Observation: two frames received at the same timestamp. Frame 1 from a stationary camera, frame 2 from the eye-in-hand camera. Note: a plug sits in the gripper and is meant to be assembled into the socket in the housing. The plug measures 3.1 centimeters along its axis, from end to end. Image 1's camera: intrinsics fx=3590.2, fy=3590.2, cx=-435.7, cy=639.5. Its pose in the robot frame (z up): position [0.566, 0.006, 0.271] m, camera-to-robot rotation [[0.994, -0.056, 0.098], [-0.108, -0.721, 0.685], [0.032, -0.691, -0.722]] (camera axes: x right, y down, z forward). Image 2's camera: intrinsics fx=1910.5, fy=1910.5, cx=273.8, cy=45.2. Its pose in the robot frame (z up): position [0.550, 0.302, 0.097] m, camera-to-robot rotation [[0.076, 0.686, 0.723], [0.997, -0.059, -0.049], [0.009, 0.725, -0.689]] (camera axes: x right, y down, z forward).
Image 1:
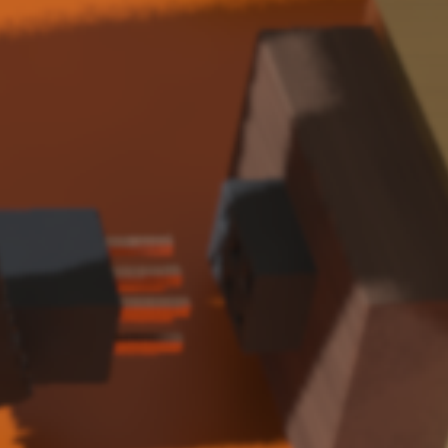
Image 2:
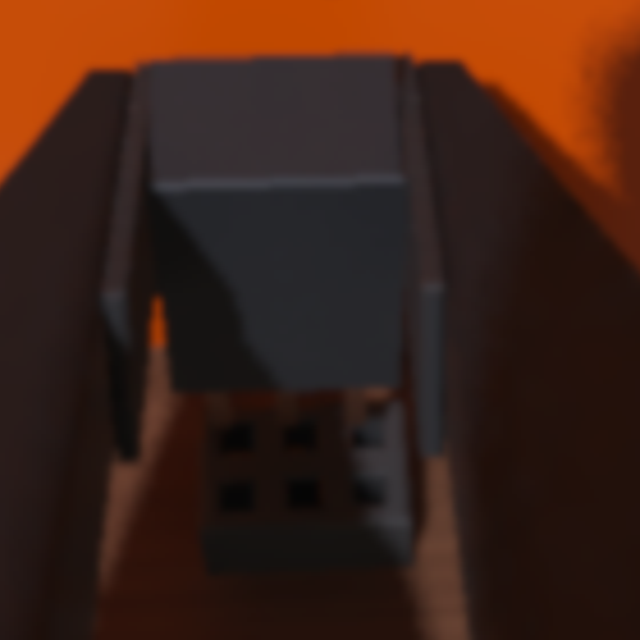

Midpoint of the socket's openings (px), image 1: (231, 266)
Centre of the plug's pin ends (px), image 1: (175, 293)
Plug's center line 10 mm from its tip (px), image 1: (85, 295)
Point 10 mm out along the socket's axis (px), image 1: (141, 270)
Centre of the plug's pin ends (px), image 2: (287, 388)
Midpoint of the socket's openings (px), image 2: (302, 462)
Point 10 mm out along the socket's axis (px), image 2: (293, 390)
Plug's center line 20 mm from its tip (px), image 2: (279, 224)
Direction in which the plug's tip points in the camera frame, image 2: [0.03, 0.69, 0.72]
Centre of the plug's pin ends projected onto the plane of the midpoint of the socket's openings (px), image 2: (292, 430)
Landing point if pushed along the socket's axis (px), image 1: (228, 291)

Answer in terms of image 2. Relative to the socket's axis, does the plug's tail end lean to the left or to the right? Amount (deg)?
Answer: 2.5° right

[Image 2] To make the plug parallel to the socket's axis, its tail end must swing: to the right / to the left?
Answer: Left

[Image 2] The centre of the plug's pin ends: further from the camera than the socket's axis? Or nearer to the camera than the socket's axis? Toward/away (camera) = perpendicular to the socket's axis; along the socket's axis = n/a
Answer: Further

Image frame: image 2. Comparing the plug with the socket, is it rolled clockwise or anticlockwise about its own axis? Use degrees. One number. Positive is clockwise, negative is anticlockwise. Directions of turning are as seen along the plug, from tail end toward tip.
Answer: 0.0

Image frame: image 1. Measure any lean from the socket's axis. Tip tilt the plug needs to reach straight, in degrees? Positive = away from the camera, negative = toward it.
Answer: +1.9°

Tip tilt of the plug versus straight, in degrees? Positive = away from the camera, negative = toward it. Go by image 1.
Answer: -1.9°
